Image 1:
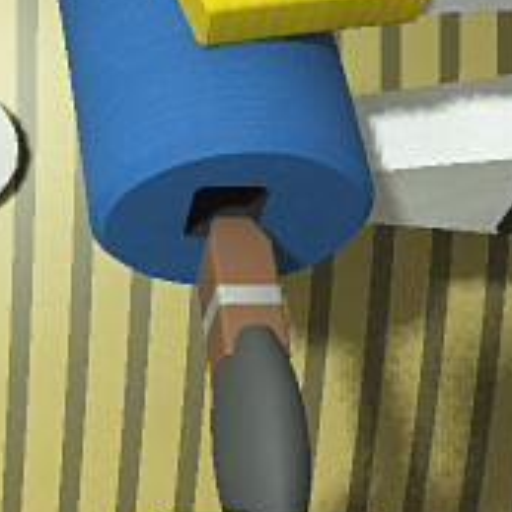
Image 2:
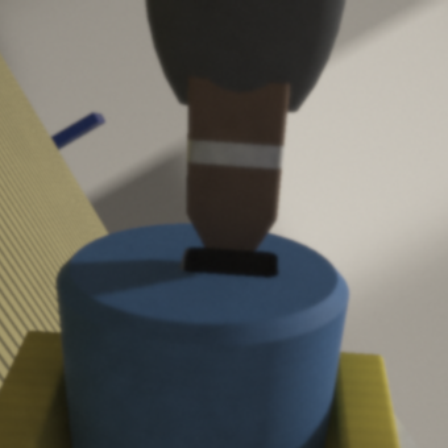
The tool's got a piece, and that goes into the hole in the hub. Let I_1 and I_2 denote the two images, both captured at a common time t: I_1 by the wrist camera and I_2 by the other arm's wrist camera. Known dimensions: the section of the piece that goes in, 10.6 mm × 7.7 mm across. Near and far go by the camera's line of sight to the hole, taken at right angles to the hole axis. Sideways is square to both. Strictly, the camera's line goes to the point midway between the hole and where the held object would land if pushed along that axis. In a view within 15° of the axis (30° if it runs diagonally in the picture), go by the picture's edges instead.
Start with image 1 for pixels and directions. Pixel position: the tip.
[228, 230]
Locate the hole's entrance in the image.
[225, 212]
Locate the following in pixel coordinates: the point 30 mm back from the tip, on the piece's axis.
[262, 470]
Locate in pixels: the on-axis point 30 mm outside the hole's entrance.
[259, 449]
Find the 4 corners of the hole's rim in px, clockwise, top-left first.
[195, 186], [271, 186], [252, 237], [181, 237]
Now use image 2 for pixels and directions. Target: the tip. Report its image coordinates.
[231, 242]
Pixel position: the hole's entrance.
[230, 261]
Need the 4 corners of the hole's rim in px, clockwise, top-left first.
[185, 245], [277, 252], [278, 278], [177, 271]
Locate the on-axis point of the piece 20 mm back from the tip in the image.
[241, 60]
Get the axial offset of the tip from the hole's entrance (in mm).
2.4 mm
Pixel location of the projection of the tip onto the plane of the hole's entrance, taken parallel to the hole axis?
[229, 261]
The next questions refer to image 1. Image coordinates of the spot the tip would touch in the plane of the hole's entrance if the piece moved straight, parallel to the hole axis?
[225, 212]
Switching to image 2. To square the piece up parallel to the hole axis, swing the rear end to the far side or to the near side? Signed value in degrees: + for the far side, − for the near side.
0
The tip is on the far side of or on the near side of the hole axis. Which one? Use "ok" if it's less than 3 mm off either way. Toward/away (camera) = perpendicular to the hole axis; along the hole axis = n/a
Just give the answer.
ok
